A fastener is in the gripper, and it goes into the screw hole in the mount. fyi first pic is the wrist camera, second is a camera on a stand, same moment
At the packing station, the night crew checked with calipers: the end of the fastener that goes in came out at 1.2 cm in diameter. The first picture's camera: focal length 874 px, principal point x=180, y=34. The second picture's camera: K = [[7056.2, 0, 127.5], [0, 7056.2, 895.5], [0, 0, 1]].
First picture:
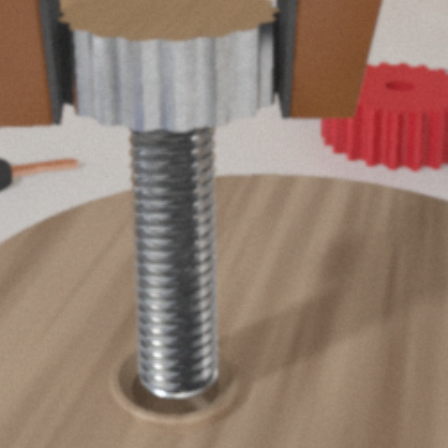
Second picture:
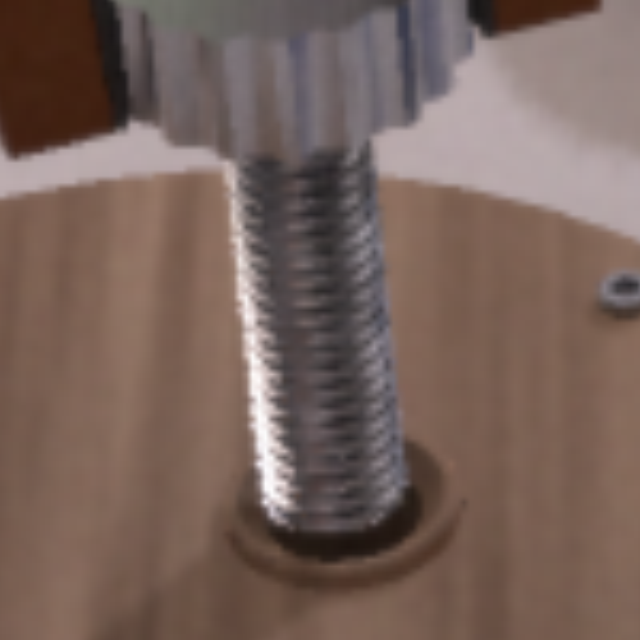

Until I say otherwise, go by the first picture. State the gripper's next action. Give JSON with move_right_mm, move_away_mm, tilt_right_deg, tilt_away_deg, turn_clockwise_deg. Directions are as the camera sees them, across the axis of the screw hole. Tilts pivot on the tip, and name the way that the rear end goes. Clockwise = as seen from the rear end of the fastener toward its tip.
{"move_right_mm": -0.4, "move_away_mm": 0.2, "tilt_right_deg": 0, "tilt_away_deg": 0, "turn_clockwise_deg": 0}
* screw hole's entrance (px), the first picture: x=175, y=374
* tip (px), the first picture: x=178, y=374
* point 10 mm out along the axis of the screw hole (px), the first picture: x=173, y=316
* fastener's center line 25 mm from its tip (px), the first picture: x=174, y=223
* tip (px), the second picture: x=335, y=492
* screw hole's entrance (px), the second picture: x=341, y=493
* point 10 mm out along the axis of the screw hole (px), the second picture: x=331, y=399
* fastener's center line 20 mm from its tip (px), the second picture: x=315, y=300
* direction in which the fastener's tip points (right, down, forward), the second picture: [0.10, 0.73, 0.68]
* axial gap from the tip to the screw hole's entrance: 0.2 mm
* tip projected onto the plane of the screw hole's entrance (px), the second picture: x=335, y=494
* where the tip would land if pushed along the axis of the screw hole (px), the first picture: x=178, y=375
